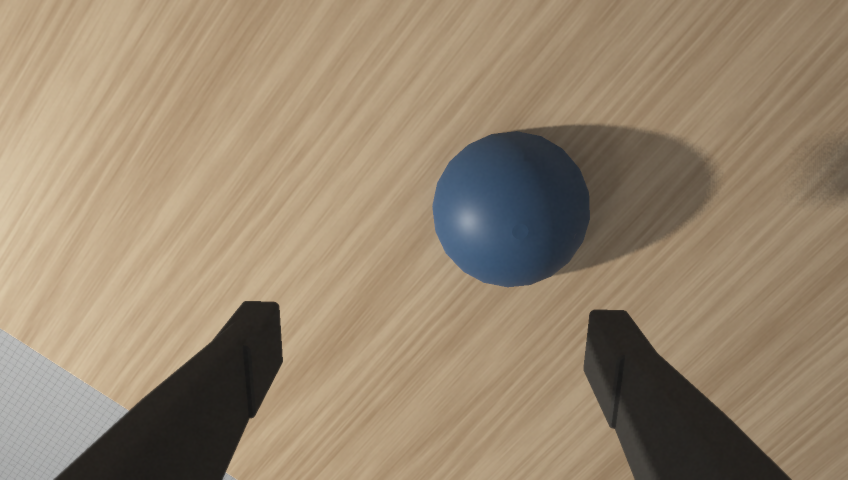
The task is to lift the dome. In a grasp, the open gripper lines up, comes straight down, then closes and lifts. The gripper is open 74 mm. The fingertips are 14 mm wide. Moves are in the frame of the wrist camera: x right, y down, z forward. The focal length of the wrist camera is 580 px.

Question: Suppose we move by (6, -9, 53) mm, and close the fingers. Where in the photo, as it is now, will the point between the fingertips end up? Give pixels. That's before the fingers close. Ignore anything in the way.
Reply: (449, 284)

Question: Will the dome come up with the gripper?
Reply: No
